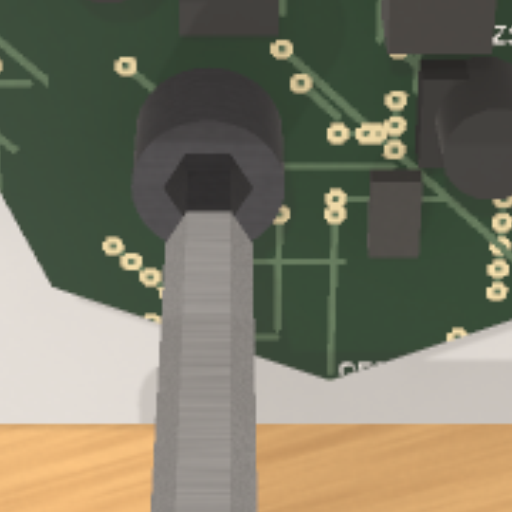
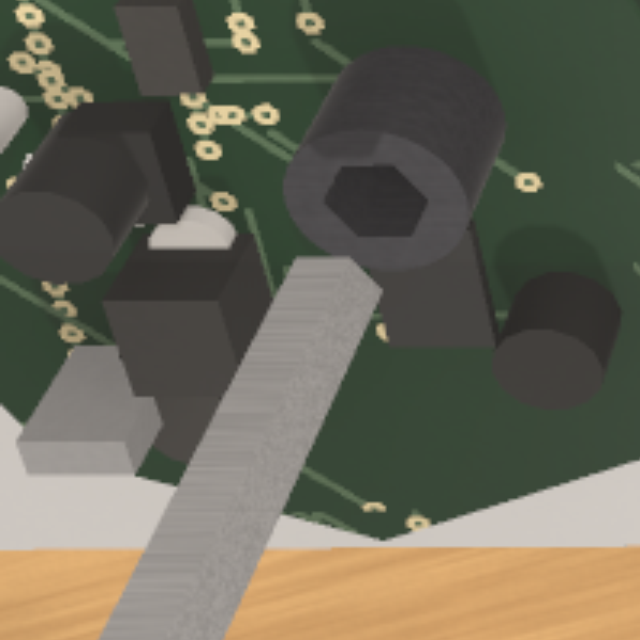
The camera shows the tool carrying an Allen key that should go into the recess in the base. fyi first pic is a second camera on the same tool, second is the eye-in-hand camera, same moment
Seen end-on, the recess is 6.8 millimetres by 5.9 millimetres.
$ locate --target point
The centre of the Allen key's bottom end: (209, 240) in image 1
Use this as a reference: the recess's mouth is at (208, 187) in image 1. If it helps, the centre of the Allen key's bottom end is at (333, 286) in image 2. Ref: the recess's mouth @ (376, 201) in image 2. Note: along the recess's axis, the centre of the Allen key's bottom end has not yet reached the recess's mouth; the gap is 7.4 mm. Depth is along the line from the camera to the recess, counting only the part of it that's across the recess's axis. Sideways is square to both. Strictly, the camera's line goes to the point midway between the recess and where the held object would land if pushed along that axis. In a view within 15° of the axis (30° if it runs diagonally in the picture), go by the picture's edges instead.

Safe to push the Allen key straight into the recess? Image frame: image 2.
Yes. It's lined up and straight, so push it straight in.
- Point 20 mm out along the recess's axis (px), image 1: (205, 346)
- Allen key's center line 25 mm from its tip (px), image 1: (204, 468)
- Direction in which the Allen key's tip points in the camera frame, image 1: [0.00, -0.46, 0.89]
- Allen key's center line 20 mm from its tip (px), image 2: (199, 562)
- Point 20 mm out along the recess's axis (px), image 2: (255, 449)
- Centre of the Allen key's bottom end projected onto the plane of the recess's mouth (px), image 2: (374, 202)
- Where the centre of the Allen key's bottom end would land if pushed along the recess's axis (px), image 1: (209, 186)
